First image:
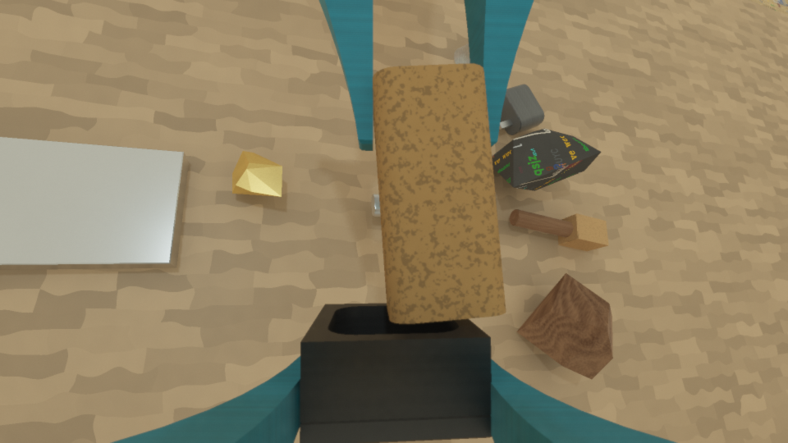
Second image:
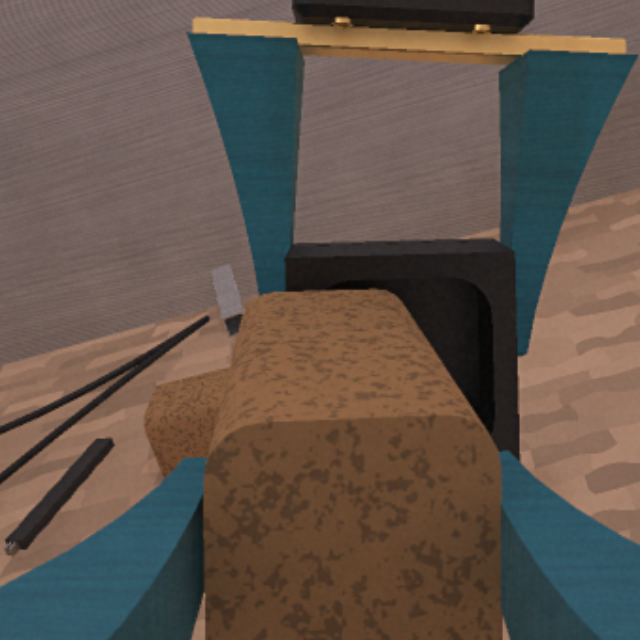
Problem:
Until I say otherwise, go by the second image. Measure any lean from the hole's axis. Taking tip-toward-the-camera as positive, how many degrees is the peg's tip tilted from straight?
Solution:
2 degrees
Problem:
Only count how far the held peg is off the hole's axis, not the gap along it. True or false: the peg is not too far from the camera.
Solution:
True
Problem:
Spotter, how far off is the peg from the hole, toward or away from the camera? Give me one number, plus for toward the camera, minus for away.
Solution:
+2 mm
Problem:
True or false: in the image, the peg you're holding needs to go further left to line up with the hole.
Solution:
False
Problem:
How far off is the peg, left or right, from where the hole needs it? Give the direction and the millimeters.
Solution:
18 mm left
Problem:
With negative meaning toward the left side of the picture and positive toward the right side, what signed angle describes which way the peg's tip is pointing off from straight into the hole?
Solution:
-4°
